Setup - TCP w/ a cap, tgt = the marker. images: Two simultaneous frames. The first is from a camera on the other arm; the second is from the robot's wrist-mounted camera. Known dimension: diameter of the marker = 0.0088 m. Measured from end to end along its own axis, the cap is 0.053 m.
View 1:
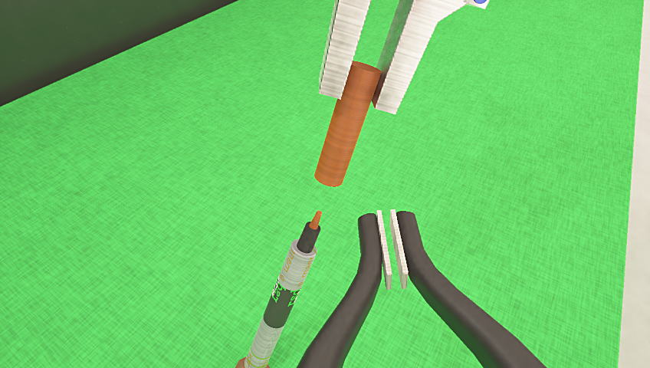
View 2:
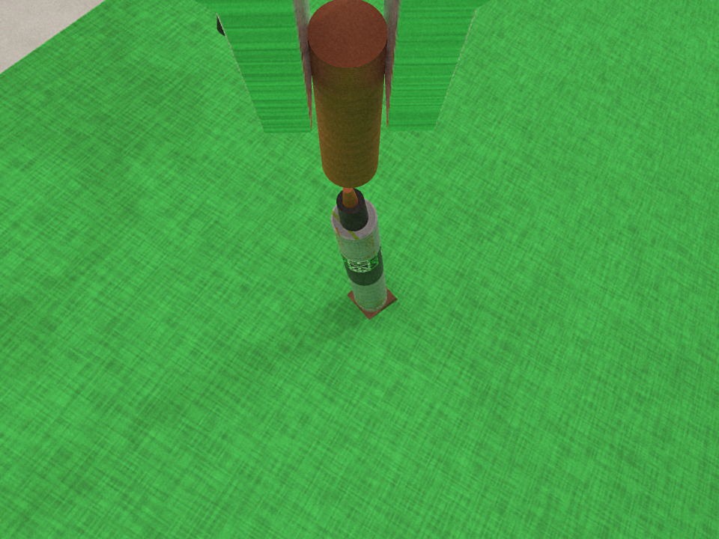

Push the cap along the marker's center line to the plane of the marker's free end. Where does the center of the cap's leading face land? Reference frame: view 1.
(315,210)
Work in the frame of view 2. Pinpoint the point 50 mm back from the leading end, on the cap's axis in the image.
(347,41)
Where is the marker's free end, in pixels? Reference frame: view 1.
(319,212)
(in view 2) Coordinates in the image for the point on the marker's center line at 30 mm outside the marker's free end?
(336,138)
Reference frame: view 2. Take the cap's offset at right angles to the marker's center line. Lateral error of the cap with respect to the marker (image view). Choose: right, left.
Right
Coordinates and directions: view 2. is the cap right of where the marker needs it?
yes
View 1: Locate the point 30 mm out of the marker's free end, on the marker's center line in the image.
(341,159)
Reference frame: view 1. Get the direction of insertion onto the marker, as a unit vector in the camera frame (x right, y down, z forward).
[-0.34, 0.82, 0.47]
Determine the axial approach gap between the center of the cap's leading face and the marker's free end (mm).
18.4 mm
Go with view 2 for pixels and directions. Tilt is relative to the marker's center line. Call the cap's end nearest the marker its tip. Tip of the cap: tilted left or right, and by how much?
Left by 4°
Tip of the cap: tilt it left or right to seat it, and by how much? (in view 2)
Right by 4°
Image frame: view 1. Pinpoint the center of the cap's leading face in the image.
(328,179)
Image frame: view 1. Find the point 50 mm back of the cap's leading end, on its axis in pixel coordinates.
(362,73)
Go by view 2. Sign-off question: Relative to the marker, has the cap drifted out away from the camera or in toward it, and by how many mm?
In toward the camera, 1.1 mm
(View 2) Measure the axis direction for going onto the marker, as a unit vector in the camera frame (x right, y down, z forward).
[0.07, 0.26, 0.96]
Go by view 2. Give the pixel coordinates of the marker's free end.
(347,188)
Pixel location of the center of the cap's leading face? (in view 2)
(349,162)
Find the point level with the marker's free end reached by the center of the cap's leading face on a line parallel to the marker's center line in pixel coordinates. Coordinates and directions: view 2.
(355,190)
